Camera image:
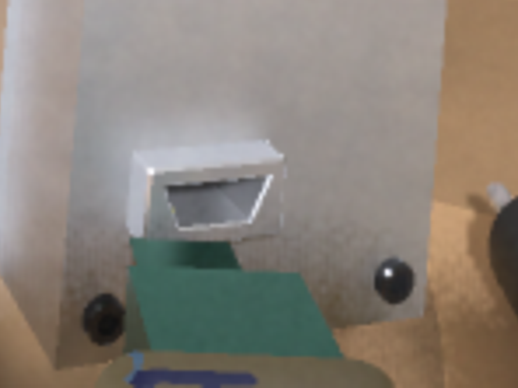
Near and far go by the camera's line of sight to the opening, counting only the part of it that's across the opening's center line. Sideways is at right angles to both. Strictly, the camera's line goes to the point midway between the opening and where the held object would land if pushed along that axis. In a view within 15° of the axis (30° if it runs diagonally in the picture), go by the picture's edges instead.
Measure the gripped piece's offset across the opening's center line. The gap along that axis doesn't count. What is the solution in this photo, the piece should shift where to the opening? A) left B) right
B
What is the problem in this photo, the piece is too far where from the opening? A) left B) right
A
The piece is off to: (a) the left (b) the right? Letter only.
a
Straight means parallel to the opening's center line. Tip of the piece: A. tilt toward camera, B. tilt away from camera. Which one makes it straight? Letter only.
A
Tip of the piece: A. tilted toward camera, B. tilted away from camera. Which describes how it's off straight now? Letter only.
B
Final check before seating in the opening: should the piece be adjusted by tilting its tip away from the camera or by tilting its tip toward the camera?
It should be adjusted by tilting its tip 13° toward the camera.
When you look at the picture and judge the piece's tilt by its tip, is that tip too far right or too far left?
The tip is too far right.
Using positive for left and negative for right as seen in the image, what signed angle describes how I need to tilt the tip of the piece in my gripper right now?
11°
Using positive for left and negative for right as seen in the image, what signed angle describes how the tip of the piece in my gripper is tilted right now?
-11°
